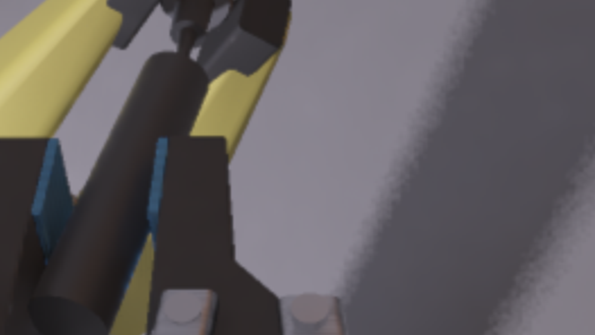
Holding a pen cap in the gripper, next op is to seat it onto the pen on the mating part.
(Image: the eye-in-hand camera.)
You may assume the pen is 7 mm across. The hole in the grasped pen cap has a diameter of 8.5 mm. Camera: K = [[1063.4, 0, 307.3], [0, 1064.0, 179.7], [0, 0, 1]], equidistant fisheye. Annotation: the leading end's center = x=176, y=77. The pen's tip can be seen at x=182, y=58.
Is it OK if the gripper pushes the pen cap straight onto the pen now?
No. Swing the pen cap's tail end 7.9 deg right and 2.3 deg toward the camera, pivoting on its leading end. Shift the pen cap 1 mm away from the camera. Then slide it straight on.
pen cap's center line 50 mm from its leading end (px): x=70, y=316
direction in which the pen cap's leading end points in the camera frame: [0.20, -0.70, 0.69]
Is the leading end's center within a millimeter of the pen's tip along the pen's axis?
no
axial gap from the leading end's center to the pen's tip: 6 mm
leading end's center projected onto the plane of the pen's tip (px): x=181, y=54
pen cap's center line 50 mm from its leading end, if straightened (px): x=121, y=322
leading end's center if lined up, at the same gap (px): x=176, y=81
